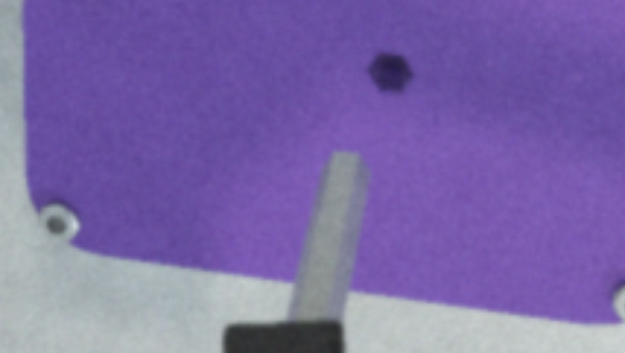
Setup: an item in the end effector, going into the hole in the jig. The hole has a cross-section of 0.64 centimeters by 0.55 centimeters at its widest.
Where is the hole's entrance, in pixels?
(389, 74)
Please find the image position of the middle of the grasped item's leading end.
(346, 167)
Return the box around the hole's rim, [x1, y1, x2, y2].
[367, 54, 411, 93]
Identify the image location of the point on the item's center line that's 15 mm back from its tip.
(327, 260)
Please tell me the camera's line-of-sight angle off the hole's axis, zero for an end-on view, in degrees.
30
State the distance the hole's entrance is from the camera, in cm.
17.7 cm
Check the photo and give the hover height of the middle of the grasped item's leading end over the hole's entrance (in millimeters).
24.1
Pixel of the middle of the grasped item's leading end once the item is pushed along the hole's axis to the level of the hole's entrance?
(374, 67)
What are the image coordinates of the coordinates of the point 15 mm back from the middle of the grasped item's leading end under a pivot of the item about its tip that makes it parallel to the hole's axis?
(324, 247)
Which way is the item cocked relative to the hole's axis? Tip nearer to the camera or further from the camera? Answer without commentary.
nearer
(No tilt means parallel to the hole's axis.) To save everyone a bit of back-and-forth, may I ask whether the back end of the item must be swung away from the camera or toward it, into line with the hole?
Toward
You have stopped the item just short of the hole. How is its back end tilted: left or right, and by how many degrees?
Right, 2°
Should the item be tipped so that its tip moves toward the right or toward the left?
Its tip should move toward the right.
